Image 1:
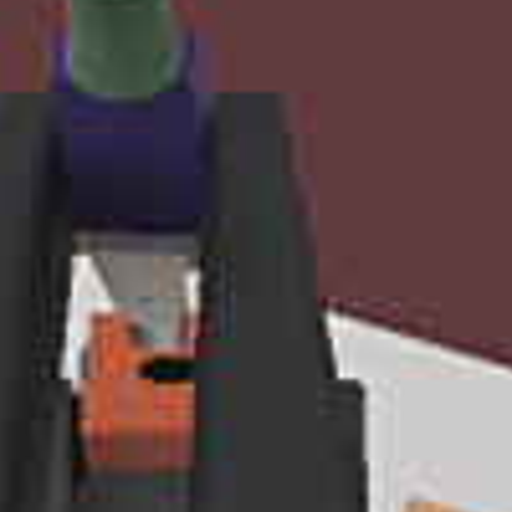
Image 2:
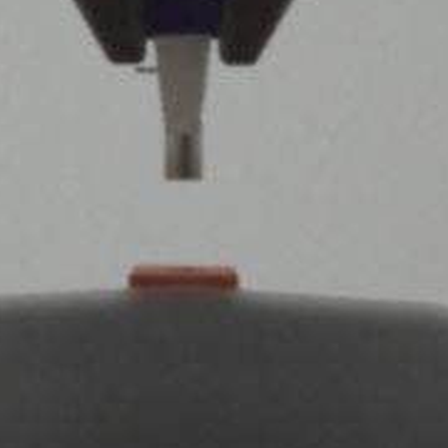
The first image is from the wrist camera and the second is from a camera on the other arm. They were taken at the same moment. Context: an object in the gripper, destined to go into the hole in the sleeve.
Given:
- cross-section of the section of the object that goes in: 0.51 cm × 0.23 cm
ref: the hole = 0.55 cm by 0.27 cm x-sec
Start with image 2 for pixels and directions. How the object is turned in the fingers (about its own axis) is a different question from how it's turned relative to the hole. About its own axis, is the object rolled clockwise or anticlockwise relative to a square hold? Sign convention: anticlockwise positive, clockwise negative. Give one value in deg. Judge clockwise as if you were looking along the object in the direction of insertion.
-4
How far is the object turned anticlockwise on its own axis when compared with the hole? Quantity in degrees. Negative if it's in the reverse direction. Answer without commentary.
-4
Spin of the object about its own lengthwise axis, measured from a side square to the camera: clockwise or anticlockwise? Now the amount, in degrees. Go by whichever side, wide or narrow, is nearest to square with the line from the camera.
Can't tell exactly from this view: probably between 8° clockwise and 22° anticlockwise. I'd look again from closer, or from another side.
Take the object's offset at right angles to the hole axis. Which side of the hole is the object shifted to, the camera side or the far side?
The camera side, 3.7 mm.
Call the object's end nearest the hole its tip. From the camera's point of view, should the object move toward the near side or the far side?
Toward the far side.
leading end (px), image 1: (159, 338)
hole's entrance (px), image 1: (170, 369)
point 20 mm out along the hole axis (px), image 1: (157, 243)
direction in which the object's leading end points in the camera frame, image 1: [0.01, 0.59, 0.81]
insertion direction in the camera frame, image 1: [0.01, 0.58, 0.81]
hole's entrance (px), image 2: (183, 269)
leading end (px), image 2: (183, 180)
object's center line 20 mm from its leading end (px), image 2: (183, 24)
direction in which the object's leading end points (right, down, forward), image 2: [-0.01, 0.99, -0.15]
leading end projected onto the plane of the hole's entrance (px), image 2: (182, 272)
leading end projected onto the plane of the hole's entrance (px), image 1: (167, 410)
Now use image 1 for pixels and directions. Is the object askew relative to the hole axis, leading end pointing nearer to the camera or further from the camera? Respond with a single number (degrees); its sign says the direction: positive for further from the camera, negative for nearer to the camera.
-1
